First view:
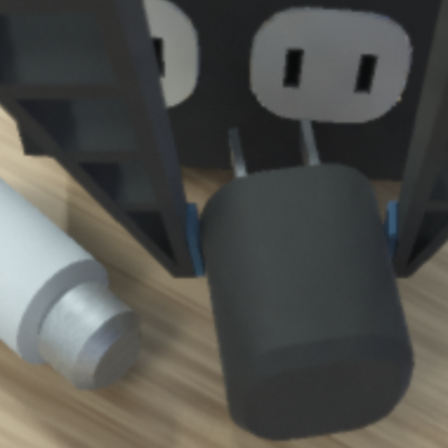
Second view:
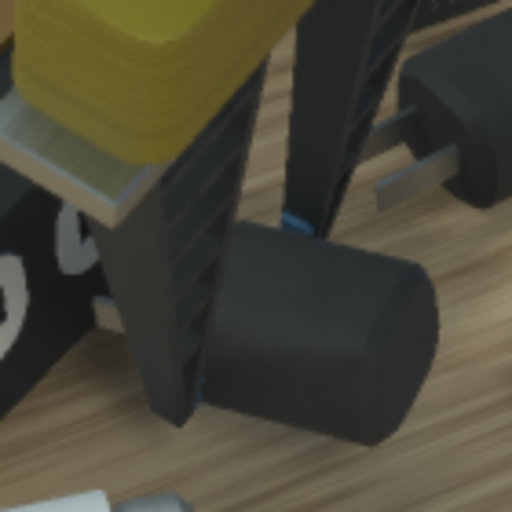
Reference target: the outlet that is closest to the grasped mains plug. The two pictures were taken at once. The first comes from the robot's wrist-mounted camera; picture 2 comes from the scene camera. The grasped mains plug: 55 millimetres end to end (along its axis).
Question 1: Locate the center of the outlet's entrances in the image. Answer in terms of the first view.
(329, 71)
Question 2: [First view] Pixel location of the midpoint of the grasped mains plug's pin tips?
(269, 136)
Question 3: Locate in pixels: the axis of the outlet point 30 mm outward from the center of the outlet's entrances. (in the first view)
(331, 218)
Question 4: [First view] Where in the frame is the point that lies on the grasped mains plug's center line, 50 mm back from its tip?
(317, 377)
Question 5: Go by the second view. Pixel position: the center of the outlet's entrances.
(106, 201)
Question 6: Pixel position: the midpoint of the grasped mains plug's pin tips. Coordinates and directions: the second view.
(112, 283)
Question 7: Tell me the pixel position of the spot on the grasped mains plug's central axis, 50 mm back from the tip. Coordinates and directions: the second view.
(382, 352)
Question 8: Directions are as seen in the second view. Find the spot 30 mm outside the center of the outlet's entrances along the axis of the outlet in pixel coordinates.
(252, 267)
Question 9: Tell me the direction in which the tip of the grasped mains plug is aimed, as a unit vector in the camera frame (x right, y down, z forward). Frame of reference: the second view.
[-0.93, -0.25, 0.29]
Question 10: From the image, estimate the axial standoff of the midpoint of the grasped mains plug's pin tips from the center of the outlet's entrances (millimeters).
8 mm
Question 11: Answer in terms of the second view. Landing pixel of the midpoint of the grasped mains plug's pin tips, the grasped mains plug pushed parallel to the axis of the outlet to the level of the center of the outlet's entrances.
(75, 266)
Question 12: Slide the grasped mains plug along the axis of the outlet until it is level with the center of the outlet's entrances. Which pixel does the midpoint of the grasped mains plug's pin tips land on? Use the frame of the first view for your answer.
(269, 101)
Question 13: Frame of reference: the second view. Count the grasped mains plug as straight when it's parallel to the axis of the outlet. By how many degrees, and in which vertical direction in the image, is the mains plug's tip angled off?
10° down
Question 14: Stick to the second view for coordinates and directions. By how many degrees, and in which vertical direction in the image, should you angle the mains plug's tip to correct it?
10° up
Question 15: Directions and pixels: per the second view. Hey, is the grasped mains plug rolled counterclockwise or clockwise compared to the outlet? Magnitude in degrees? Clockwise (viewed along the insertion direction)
counterclockwise, 5°
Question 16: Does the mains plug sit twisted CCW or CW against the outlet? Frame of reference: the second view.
It sits twisted 5° CCW.
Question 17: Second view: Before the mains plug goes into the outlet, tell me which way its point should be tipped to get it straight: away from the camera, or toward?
Away
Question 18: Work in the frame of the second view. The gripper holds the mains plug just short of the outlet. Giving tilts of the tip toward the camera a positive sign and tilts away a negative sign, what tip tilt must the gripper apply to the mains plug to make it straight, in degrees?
-3°
